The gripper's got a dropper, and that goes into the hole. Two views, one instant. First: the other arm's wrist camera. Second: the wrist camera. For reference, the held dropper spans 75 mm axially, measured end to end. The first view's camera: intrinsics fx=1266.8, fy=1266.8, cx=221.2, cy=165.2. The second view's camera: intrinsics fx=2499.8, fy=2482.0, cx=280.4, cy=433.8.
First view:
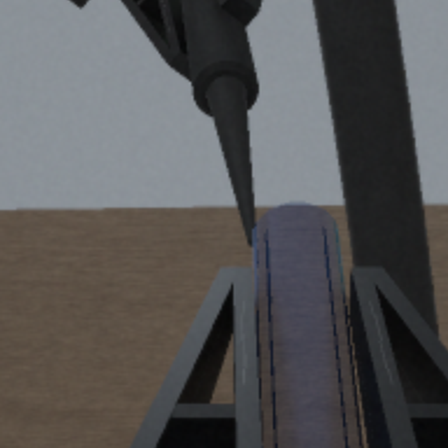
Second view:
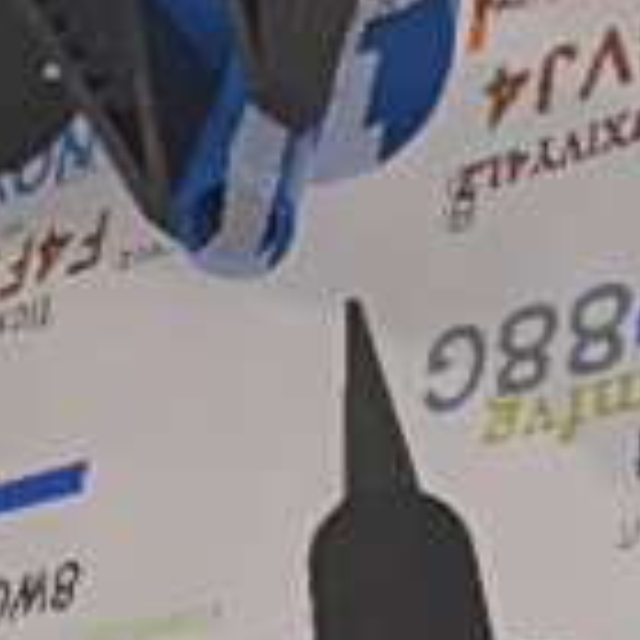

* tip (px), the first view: [252, 243]
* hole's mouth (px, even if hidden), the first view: [295, 235]
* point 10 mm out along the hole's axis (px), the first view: [291, 180]
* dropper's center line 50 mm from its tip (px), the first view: [220, 60]
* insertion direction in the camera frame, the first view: [0.00, 0.59, -0.81]
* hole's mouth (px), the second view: [233, 222]
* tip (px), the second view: [353, 304]
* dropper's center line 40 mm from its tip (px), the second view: [391, 561]
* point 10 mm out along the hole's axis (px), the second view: [217, 269]
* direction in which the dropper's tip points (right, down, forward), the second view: [-0.03, -0.42, 0.91]
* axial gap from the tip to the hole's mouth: 9.8 mm
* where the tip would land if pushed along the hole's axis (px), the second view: [362, 257]
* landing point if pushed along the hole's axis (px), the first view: [254, 298]

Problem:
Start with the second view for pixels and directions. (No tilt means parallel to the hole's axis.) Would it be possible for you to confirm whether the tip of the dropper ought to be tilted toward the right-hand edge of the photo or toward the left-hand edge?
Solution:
It ought to be tilted toward the right-hand edge.

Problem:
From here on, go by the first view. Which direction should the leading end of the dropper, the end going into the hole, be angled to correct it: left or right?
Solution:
left

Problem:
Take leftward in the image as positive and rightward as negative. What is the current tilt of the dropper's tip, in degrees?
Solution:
-5°

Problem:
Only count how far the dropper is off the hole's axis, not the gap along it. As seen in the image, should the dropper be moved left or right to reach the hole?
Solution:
Right

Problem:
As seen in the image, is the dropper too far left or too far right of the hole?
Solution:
Too far left
